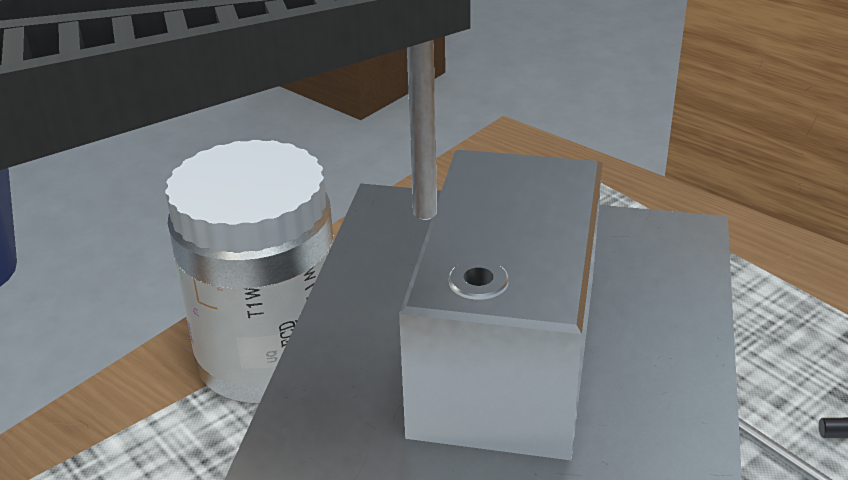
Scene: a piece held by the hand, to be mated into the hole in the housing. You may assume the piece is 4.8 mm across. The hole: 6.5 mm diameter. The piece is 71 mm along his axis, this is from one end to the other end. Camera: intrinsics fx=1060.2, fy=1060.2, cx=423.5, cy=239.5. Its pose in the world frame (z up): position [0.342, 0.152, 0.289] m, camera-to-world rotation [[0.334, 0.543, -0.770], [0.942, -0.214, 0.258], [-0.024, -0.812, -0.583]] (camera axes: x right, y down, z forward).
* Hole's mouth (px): [478, 276]
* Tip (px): [425, 215]
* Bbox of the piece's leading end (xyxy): [416, 210, 433, 219]
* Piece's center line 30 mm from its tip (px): [421, 78]
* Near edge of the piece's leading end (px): [425, 219]
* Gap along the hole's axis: 21 mm
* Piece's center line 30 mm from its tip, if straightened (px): [421, 78]
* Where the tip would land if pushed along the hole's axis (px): [427, 299]
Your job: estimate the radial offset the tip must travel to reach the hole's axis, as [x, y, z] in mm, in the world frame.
[-3.5, 12.9, 0.0]
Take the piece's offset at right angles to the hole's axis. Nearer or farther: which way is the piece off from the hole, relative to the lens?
Nearer
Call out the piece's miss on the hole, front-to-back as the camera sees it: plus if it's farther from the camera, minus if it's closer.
-8 mm
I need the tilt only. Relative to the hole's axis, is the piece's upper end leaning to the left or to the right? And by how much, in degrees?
0 degrees
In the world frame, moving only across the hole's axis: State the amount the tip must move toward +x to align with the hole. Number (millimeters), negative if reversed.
-3
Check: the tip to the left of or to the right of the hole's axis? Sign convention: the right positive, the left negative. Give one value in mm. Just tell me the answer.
-11
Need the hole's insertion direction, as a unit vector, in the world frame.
[0.00, 0.00, -1.00]
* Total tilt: 0 degrees
